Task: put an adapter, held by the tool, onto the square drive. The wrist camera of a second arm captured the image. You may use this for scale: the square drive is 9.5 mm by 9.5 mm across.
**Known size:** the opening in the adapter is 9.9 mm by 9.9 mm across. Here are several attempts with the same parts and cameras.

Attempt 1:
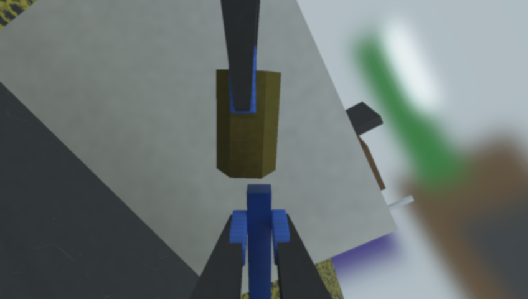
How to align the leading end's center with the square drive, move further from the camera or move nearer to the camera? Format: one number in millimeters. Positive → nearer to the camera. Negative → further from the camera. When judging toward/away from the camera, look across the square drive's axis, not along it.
+1
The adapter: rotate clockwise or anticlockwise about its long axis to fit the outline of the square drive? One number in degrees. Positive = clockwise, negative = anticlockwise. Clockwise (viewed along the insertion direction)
+1.9
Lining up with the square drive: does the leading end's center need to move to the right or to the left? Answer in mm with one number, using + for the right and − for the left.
+5
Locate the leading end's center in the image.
[246, 169]
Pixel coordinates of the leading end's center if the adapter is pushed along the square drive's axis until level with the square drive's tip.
[246, 187]
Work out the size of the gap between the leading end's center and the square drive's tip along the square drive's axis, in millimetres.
7 mm

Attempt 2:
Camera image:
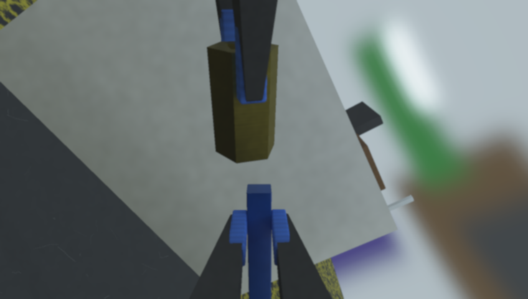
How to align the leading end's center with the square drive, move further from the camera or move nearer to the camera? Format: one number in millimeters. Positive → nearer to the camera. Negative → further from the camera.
+1
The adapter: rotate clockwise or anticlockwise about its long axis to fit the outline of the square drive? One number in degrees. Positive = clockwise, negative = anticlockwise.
+16.0
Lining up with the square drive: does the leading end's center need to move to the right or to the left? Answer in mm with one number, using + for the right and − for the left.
+5
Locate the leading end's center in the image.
[245, 148]
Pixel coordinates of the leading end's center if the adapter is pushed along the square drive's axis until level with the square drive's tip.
[246, 187]
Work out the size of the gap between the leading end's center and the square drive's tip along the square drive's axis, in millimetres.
16 mm

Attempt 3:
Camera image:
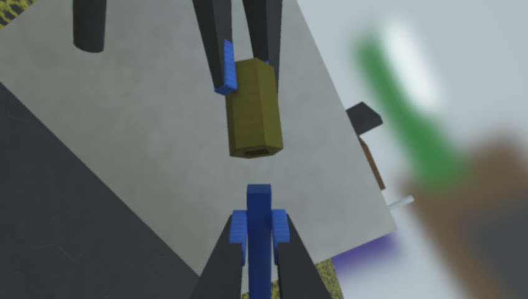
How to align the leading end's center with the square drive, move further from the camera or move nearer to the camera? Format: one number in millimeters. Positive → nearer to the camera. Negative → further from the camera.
+9
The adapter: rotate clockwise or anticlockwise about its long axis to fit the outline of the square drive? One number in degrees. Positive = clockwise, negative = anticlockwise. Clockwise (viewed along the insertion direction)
-9.5
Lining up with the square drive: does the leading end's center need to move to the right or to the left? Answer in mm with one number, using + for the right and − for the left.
+1
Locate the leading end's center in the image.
[256, 152]
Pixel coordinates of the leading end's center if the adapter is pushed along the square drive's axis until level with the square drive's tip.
[256, 180]
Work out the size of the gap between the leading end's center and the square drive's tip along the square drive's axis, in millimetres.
12 mm

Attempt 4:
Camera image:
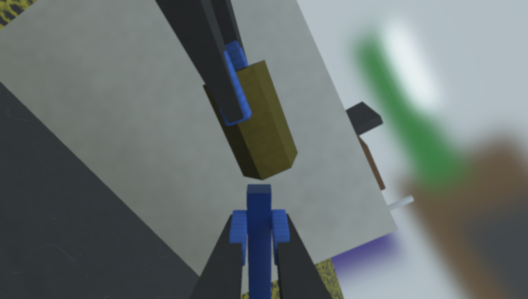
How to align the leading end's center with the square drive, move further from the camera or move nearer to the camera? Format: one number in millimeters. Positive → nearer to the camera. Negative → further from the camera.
0
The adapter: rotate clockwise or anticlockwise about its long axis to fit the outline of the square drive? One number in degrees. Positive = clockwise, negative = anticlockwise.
+9.5
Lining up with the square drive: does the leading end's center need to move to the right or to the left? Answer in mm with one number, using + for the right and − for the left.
-5
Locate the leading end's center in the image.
[271, 165]
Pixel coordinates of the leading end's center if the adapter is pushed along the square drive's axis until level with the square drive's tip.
[271, 187]
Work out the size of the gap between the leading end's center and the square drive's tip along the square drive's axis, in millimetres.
9 mm

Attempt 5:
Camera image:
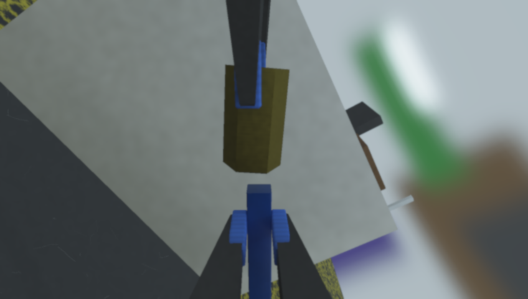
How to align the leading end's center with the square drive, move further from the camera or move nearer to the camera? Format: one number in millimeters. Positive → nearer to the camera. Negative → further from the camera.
+4
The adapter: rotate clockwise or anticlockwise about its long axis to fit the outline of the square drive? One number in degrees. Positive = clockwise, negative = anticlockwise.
+0.9
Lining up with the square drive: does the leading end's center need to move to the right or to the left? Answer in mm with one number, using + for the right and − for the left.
+3
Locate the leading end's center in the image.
[251, 164]
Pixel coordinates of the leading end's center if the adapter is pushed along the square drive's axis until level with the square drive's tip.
[252, 185]
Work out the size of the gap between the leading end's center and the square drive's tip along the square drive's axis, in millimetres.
9 mm

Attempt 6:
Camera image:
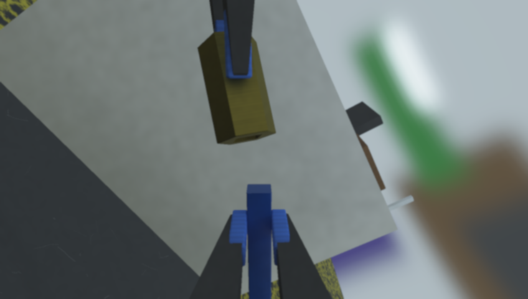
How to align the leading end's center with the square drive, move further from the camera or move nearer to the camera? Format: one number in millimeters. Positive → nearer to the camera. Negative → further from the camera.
0
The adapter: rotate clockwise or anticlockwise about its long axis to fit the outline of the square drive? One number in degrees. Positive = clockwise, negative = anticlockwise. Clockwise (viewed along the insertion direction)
+14.7
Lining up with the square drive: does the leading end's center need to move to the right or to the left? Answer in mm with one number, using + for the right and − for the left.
+4
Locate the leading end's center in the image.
[247, 138]
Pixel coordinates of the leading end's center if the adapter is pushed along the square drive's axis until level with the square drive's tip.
[248, 188]
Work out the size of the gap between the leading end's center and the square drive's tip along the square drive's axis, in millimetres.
20 mm

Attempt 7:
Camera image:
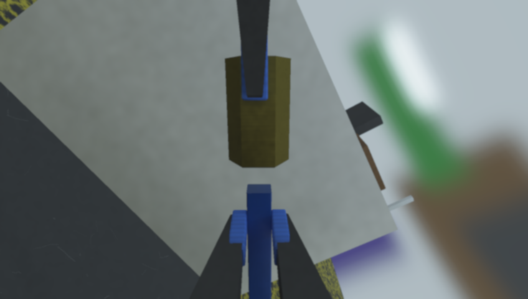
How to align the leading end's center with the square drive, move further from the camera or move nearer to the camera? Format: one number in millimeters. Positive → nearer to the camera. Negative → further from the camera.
0
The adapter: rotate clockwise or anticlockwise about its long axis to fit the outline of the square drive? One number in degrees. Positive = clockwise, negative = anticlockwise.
0.0
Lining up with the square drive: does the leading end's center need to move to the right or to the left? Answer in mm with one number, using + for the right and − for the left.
0
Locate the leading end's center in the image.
[258, 160]
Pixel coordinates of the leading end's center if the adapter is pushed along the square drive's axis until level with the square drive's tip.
[259, 188]
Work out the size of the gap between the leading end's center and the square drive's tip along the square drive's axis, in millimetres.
11 mm

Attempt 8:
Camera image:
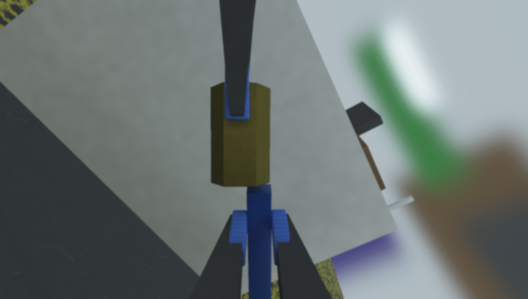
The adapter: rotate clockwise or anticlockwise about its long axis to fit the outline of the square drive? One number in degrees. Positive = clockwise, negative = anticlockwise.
+3.0
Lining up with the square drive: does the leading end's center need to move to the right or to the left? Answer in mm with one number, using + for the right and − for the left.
+7
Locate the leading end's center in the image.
[240, 183]
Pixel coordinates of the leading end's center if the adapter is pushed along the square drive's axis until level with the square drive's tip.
[240, 188]
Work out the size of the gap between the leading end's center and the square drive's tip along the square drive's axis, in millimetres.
2 mm
